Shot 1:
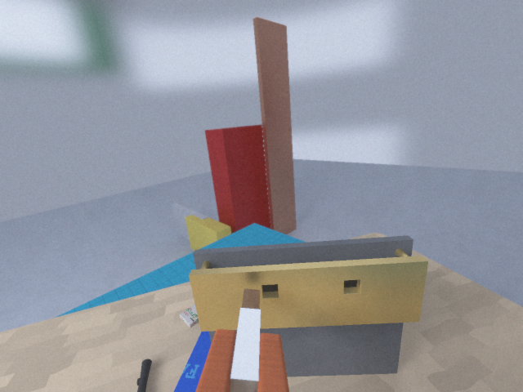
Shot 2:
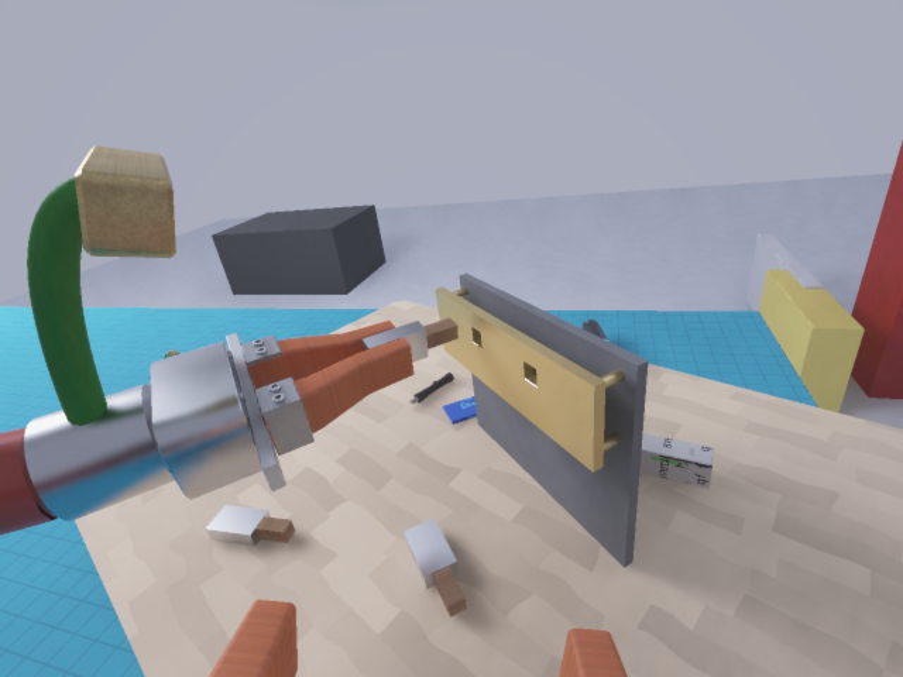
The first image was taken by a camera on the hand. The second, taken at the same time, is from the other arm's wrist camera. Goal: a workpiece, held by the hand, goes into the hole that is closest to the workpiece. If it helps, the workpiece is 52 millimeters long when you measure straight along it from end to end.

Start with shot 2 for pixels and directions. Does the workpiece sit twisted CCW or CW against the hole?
It sits twisted 10° CW.
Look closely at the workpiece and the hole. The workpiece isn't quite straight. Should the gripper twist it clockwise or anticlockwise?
anticlockwise
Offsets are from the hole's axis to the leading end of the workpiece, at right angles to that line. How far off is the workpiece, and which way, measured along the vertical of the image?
9 mm toward the top
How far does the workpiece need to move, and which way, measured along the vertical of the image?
9 mm toward the bottom
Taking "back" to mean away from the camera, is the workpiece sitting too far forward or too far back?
too far back
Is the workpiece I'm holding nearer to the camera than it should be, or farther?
It's farther than it should be.
